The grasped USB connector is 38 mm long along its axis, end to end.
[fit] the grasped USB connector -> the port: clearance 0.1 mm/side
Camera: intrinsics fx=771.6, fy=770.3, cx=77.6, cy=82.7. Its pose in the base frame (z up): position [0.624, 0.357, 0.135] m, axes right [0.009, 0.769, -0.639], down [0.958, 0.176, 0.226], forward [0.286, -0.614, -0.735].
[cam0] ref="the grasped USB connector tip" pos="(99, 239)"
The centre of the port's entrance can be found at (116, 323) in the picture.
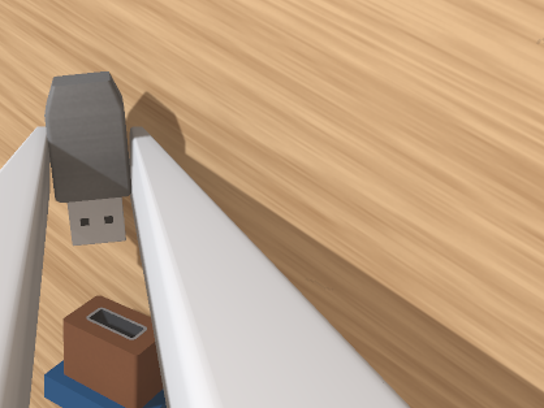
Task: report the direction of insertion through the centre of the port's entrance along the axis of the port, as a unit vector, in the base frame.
[1.00, 0.00, 0.00]
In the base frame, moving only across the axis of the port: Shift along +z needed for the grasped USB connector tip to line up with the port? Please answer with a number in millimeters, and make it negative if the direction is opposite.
+2.1
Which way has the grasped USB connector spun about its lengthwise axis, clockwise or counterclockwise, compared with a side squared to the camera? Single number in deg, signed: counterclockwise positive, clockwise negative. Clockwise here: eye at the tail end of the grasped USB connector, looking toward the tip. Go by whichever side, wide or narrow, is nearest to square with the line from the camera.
-2
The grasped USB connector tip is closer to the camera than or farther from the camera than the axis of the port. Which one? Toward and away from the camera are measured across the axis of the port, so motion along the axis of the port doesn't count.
Farther
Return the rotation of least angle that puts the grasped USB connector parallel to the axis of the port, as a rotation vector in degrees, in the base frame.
[0, -4, -4]
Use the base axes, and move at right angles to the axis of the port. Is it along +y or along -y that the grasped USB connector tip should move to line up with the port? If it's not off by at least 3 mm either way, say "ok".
+y
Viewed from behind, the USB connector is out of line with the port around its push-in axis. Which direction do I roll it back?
Clockwise
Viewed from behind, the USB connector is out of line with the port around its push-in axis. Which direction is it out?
Counterclockwise
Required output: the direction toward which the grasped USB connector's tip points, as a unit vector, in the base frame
[1.00, 0.08, -0.06]
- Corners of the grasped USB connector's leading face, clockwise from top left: (72, 236), (125, 231), (126, 241), (72, 246)
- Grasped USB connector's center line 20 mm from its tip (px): (89, 156)
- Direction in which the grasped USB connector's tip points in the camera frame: [0.11, 0.95, 0.28]
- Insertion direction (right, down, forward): [0.01, 0.96, 0.29]
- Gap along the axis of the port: 17.9 mm
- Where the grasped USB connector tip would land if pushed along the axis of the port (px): (99, 308)
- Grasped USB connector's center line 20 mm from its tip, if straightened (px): (99, 156)
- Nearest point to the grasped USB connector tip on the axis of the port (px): (116, 251)
